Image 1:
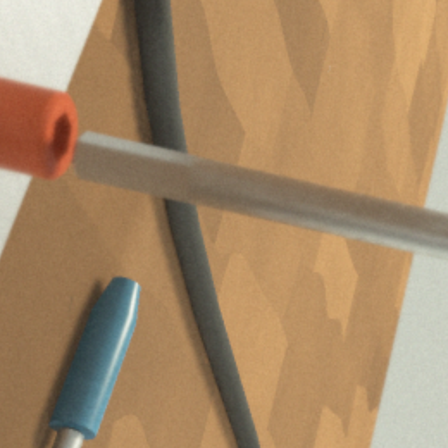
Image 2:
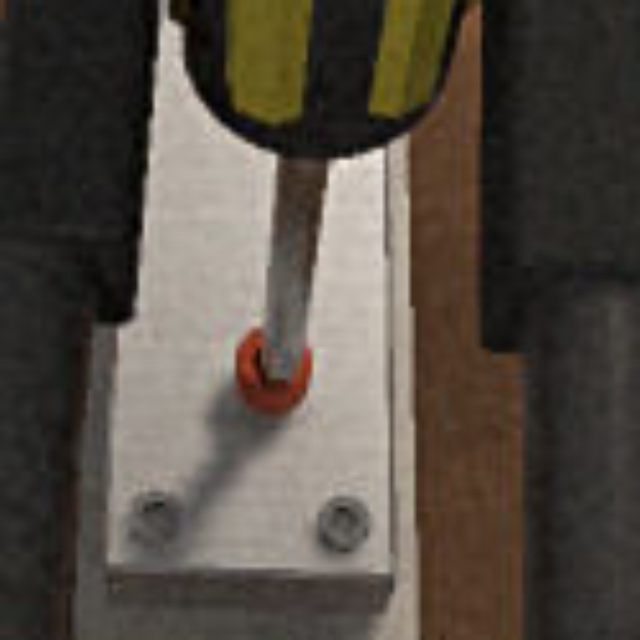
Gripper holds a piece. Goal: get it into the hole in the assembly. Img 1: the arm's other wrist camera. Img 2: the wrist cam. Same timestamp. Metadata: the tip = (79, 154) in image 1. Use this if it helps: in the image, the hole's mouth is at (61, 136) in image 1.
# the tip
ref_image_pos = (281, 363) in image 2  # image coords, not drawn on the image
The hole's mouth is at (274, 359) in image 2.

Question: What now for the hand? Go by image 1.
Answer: Twist the piece 3° counterclockwise, as seen from its rear end. Move the piece 1 mm up in the image. Then guide it straight in.
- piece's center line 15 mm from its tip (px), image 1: (251, 192)
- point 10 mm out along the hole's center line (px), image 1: (177, 163)
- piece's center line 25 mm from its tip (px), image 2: (290, 274)
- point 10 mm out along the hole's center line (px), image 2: (277, 326)
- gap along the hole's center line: 2 mm
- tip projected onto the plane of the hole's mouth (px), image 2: (280, 368)
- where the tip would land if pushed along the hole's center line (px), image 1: (60, 149)
